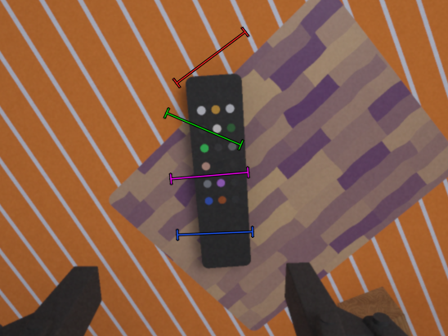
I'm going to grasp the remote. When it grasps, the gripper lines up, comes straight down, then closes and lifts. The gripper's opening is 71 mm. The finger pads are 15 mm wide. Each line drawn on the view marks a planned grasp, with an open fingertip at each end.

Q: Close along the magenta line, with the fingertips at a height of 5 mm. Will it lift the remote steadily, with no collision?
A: Yes.
